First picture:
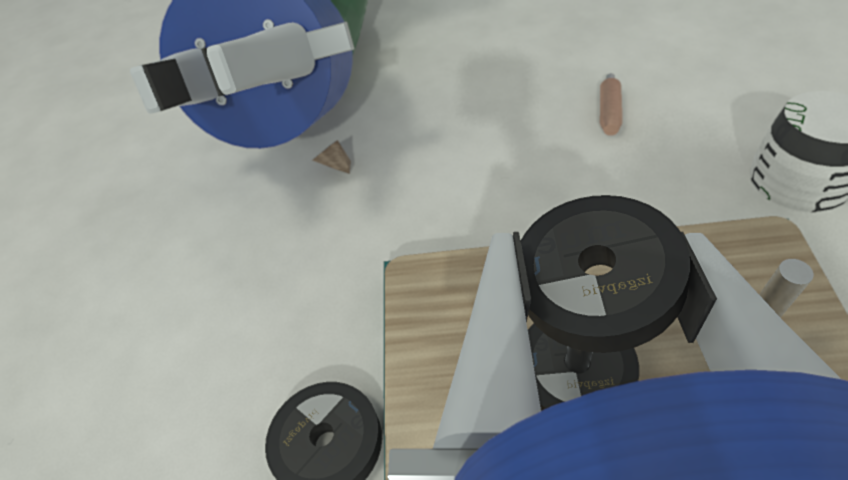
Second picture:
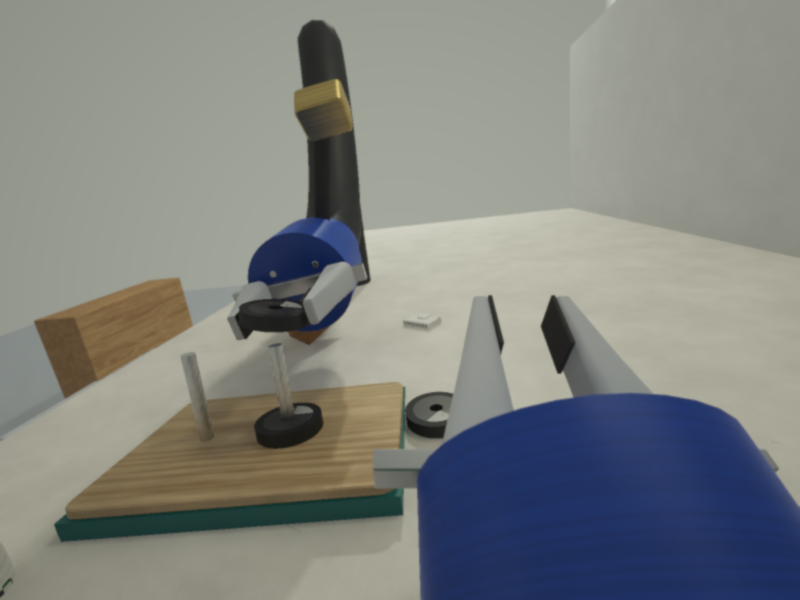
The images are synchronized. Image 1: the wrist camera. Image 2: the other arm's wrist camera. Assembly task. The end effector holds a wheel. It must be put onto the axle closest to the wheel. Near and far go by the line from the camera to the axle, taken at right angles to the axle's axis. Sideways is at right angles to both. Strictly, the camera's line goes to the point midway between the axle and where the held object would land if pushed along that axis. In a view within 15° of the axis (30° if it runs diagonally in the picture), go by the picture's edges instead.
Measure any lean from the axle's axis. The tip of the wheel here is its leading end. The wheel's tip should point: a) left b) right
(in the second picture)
b

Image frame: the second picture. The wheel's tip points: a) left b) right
a

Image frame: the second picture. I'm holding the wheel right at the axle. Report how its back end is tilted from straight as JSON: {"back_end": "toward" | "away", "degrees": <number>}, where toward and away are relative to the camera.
{"back_end": "toward", "degrees": 6}

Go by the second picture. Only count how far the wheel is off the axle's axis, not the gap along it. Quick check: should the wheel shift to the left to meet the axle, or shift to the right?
It should shift to the left.

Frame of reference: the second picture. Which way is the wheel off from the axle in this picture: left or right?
right

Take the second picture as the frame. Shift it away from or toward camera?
Toward

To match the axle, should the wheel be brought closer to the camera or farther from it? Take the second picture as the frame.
Closer
